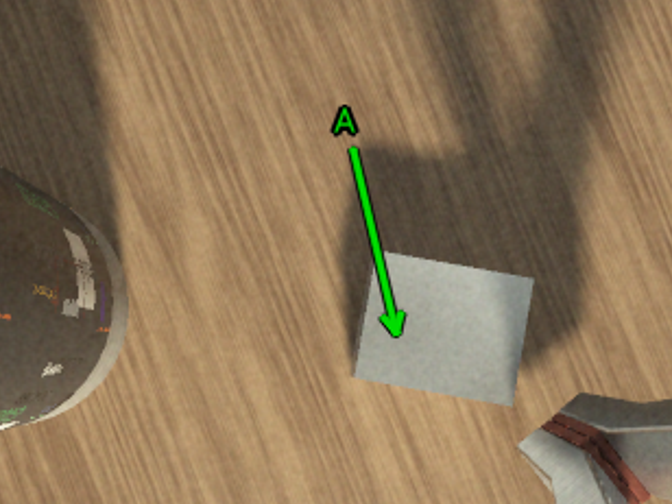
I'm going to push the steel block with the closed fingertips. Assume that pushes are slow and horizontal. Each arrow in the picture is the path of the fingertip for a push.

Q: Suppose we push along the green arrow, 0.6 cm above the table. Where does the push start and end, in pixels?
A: From (353, 149) to (396, 332)

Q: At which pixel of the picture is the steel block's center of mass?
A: (436, 330)

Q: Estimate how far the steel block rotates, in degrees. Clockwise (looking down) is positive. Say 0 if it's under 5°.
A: -47
